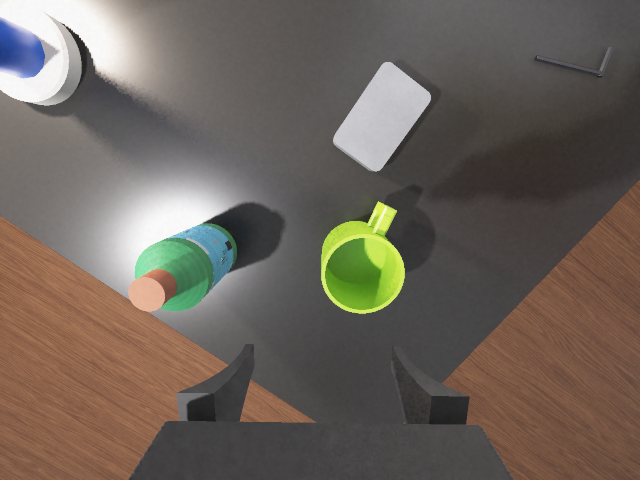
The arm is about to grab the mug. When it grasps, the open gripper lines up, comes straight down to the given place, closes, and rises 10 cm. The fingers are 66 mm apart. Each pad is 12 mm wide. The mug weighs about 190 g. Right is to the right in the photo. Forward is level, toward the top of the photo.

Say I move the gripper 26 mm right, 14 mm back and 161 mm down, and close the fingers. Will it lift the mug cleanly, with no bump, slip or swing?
Yes.
